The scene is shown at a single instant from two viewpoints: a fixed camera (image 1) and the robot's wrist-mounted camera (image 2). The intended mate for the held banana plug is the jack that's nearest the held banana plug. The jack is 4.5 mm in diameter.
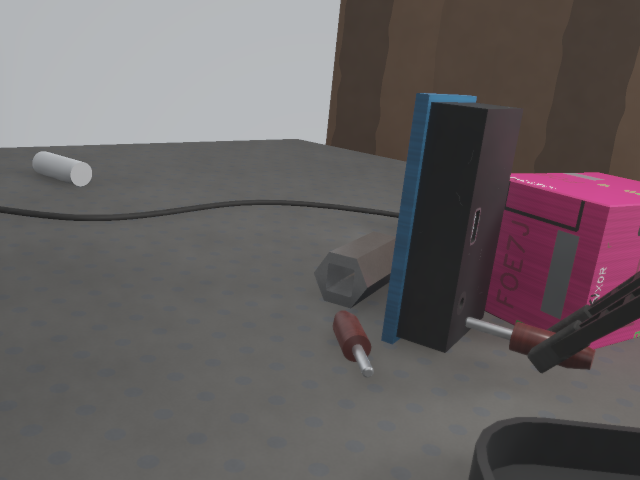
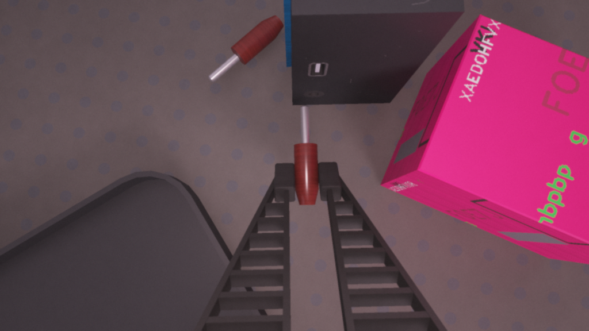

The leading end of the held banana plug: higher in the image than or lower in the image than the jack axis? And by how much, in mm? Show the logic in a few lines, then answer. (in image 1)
Tip at (466, 321), jack at (461, 303)
Gap along the axis ≈ 4.2 mm
Pushed straight in, it lands at (455, 318)
Its miss has a component of 16.1 px down in the image
Scale that way ≈ 2.62 px/mm
Offset = 16.1 / 2.62 = 6.1 mm
Answer: lower, 6.1 mm
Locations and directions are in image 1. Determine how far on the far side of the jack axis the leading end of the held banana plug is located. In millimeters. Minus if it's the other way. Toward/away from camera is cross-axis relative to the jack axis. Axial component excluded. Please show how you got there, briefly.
Image 1: tip at (466, 321), jack at (461, 303)
Image 2: tip at (304, 106), jack at (313, 94)
Let g be the gap along the axis, d the offset away from image 1's camera, and s the offset downward in image 1
s ≈ 6.1 mm
In image 1 it looks 3.5 mm out along the axis: 0.97 g + 0.26 d = 3.5
In image 2 it looks -4.5 mm across the axis (right is positive): 0.91 d - 0.42 s = -4.5
Solving: g = 4.2 mm, d = -2.1 mm
Answer: -2.1
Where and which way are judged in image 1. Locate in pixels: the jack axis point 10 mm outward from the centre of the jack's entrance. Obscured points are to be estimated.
(486, 310)
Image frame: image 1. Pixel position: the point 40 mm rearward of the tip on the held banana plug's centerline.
(577, 355)
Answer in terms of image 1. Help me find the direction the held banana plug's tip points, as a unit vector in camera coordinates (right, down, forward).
[-0.84, -0.23, 0.49]
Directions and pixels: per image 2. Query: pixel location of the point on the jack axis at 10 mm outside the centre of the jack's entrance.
(314, 115)
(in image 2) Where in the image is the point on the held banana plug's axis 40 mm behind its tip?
(306, 193)
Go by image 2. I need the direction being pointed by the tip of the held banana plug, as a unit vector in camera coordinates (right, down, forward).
[-0.02, -0.99, 0.13]
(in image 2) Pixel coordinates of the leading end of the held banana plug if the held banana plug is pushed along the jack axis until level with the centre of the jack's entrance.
(304, 97)
